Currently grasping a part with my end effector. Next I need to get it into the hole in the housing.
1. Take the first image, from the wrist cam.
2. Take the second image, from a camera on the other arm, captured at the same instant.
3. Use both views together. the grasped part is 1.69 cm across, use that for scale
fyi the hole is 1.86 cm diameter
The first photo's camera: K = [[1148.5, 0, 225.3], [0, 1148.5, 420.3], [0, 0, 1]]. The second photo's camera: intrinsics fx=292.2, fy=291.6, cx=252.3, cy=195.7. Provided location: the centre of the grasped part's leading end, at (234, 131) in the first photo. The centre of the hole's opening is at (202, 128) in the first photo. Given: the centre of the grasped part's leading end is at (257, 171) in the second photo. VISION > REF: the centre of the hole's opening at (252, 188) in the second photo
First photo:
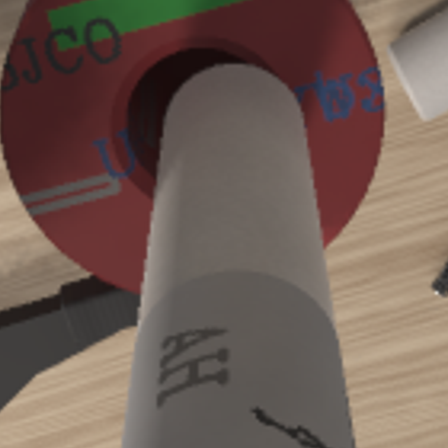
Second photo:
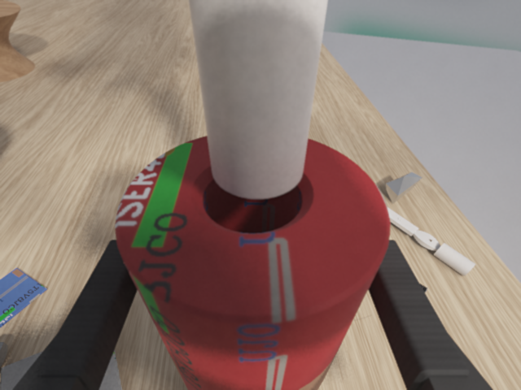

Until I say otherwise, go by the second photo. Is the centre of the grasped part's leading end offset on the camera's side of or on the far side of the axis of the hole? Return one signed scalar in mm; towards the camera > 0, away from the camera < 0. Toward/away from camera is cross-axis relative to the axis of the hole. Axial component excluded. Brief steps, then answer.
The second photo: leading end at (257, 171), hole at (252, 188)
The first photo: leading end at (234, 131), hole at (202, 128)
Let g be the gap along the axis, d the offset away from the second photo's camera, and s the offset to the right in the second photo
s ≈ 0.9 mm
In the second photo it looks 3.3 mm out along the axis: 0.77 g + 0.64 d - 0.01 s = 3.3
In the first photo it looks 3.8 mm across the axis (right is positive): 0.98 d + 0.18 s = 3.8
Solving: g = 1.2 mm, d = 3.7 mm
Answer: -3.7
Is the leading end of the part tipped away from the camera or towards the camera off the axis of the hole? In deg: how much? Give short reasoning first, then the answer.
If it were straight, the part would be seen about 53° from end-on
It's seen about 51° from end-on
Its rear end leans 53 - 51 = 2° towards the camera, so its leading end points away from the camera
Answer: 2° away
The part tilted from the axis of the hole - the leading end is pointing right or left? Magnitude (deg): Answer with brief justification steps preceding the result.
Leading end at (257, 171)
20 mm back along its center line: (257, 61)
If it were straight, that would be at (258, 59)
The difference has a component of 1.1 px left
At about 7.01 px/mm, that's 1.1 / 7.01 = 0.2 mm
Its rear end leans asin(0.2 / 20) = 1° that way, so its leading end points right
Answer: 1° right
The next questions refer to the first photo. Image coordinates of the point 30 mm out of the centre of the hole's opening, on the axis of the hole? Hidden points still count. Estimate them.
(210, 233)
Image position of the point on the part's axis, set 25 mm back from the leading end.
(235, 217)
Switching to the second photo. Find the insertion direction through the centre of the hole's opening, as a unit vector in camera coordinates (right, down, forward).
[0.00, 0.75, 0.66]
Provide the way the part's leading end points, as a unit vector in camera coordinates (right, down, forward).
[0.01, 0.72, 0.70]
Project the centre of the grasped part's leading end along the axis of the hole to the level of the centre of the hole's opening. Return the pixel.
(257, 176)
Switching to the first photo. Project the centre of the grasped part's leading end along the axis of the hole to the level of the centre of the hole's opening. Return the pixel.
(233, 128)
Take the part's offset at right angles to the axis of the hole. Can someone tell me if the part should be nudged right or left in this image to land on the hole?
It should be nudged left.
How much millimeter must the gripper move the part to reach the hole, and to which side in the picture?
3.8 mm to the left
